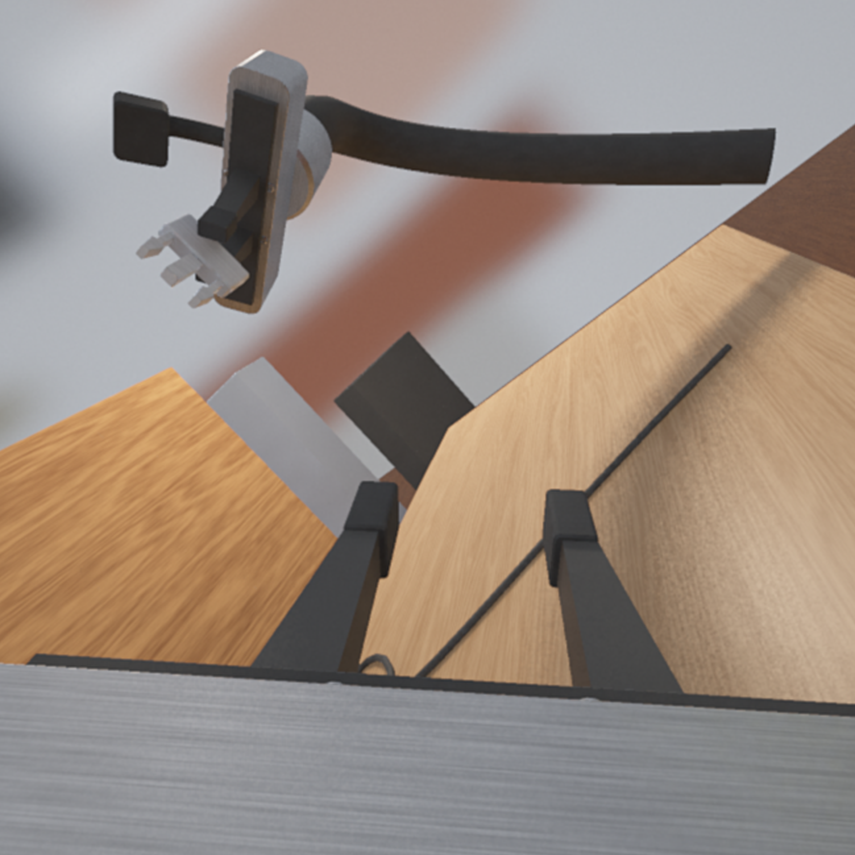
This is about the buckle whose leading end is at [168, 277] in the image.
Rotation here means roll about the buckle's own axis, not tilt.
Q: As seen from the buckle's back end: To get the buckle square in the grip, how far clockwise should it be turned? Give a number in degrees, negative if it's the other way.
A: 29
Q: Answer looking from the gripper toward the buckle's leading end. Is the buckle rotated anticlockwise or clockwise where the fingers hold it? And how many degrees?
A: 29° anticlockwise
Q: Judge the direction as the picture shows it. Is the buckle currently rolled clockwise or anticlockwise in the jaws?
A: Clockwise
